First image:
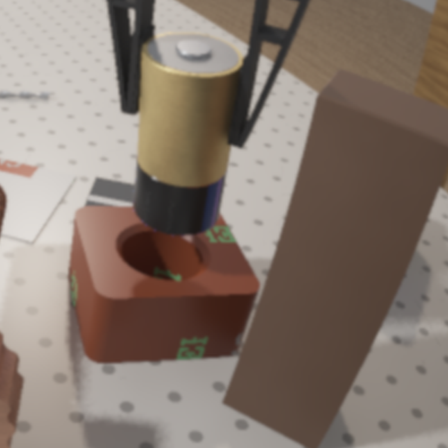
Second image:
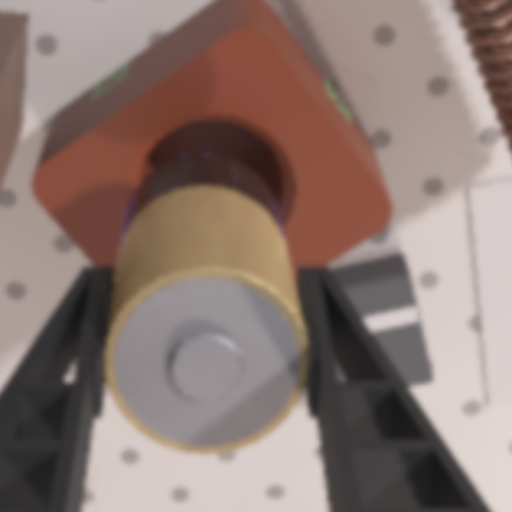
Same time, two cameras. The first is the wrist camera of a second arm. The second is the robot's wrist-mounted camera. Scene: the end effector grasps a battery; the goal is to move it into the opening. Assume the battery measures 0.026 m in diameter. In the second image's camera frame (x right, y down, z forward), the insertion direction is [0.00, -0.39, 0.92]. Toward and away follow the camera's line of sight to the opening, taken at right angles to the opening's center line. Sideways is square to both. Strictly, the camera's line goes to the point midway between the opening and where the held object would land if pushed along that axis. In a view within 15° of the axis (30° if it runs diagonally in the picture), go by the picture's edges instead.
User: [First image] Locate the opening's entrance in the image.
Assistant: [163, 249]
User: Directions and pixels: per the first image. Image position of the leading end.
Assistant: [176, 207]
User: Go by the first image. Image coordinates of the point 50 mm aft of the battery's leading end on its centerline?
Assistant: [193, 51]
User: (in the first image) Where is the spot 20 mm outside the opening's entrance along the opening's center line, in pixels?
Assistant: [174, 194]
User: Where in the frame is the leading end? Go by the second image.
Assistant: [201, 227]
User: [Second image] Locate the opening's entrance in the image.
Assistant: [211, 191]
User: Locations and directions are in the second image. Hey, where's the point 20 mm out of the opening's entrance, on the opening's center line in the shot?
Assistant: [212, 244]
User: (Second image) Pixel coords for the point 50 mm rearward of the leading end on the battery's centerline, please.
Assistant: [206, 364]
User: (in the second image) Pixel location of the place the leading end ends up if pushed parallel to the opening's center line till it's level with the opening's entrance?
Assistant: [202, 185]
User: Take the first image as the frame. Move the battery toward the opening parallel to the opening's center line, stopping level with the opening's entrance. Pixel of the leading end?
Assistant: [167, 253]
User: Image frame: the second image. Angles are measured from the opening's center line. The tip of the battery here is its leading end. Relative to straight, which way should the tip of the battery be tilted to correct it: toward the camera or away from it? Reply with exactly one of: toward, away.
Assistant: toward
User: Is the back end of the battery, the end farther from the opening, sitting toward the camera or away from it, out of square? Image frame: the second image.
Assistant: Toward the camera
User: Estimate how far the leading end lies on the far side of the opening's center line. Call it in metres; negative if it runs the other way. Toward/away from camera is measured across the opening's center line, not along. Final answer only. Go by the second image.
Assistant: -0.0012
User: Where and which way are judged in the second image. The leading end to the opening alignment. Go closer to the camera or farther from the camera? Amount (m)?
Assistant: farther, 0.0012 m
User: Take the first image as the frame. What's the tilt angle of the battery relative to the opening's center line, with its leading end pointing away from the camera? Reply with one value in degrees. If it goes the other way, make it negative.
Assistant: 7
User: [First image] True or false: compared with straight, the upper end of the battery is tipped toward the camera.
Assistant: True
